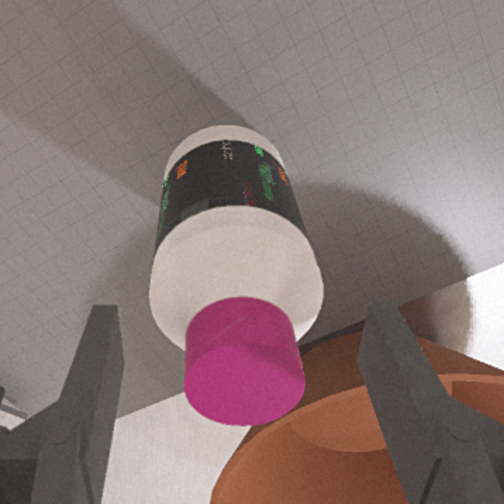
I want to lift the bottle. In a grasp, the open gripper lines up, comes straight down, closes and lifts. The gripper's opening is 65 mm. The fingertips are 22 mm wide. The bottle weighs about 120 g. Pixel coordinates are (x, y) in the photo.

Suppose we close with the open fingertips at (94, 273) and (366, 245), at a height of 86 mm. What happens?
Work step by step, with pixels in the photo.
Way in: clear.
The fingers overlap it by 19 mm from their tips.
They meet a corner or a slope.
That's too steep for friction to hold.
Answer: It slips out as the fingers close.
